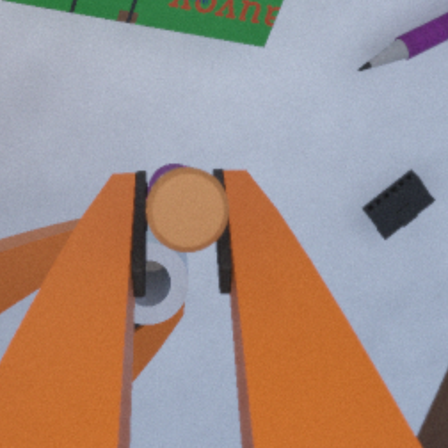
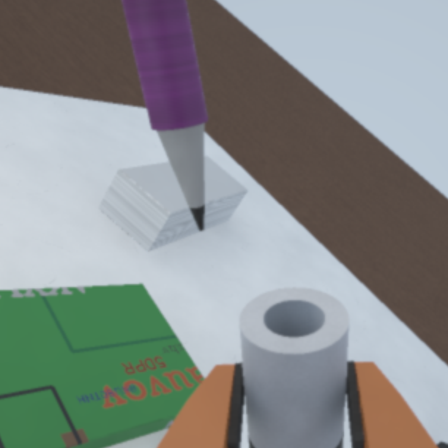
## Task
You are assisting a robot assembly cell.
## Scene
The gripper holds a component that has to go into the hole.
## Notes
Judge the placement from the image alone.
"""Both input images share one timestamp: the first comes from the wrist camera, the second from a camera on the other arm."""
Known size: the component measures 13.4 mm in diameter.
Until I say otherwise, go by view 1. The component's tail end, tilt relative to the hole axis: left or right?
right
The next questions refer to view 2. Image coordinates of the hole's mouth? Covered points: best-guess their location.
[294, 317]
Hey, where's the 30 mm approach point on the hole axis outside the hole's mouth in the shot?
[292, 198]
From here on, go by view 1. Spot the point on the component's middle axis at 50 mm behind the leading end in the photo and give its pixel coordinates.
[177, 195]
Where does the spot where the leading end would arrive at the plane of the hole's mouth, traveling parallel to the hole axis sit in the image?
[171, 178]
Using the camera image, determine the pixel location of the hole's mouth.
[147, 283]
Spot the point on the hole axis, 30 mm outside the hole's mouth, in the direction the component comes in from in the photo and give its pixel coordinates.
[143, 322]
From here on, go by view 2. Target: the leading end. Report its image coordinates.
[201, 230]
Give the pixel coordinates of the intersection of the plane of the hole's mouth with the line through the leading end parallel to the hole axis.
[205, 266]
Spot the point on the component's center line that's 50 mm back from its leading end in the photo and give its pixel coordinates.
[157, 18]
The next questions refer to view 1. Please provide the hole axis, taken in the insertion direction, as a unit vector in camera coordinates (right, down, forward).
[-0.05, 0.01, 1.00]
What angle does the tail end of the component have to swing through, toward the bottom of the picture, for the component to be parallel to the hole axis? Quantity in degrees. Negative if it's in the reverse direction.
9
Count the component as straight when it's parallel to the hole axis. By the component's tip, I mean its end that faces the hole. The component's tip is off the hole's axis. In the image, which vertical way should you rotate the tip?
Up
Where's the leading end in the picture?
[170, 185]
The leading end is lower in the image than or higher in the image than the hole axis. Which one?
higher
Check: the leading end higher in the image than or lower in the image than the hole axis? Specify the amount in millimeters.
higher, 32.3 mm
